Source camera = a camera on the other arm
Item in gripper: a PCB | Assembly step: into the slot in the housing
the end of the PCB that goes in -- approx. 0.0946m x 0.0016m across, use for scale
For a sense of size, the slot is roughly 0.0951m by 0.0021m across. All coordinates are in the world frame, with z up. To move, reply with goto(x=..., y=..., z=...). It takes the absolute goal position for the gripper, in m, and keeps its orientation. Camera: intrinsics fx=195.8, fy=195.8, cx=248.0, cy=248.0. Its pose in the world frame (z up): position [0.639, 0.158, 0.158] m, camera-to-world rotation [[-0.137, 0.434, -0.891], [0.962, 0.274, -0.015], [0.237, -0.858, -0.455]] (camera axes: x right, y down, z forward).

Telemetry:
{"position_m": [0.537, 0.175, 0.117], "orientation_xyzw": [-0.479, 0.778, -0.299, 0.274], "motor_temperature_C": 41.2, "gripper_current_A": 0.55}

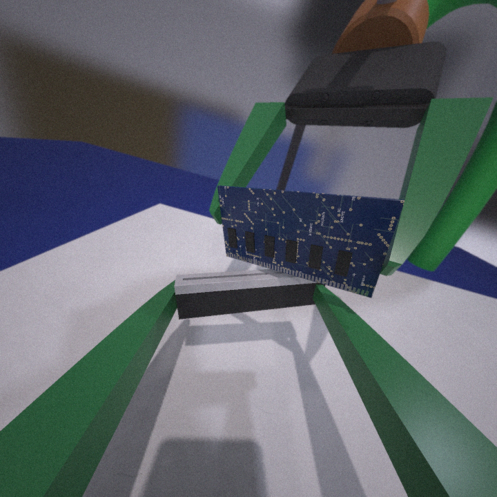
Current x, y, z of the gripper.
[0.537, 0.175, 0.117]
